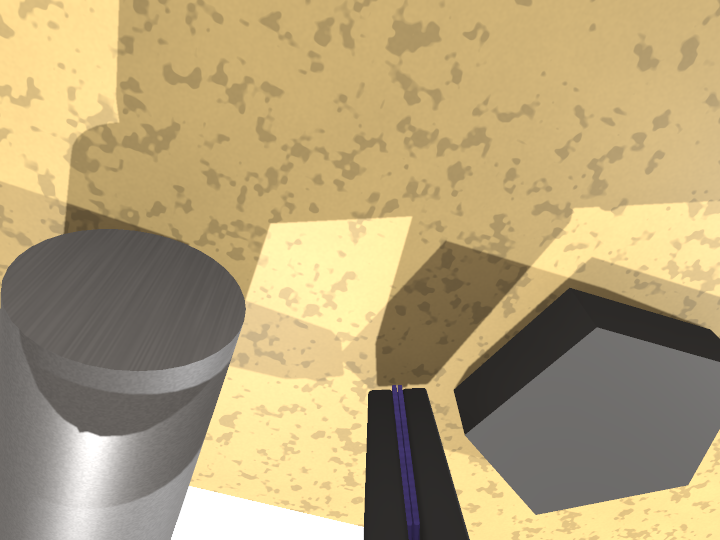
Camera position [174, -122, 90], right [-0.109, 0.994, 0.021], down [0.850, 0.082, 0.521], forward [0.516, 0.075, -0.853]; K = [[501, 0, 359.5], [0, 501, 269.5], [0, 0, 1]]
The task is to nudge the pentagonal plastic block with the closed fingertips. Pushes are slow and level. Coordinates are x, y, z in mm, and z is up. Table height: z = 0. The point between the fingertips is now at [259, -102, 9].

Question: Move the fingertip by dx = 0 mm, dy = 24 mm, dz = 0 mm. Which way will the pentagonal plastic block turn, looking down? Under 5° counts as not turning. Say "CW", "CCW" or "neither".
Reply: neither

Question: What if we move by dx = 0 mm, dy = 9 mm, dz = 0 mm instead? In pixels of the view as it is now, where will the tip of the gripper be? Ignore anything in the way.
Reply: [435, 409]
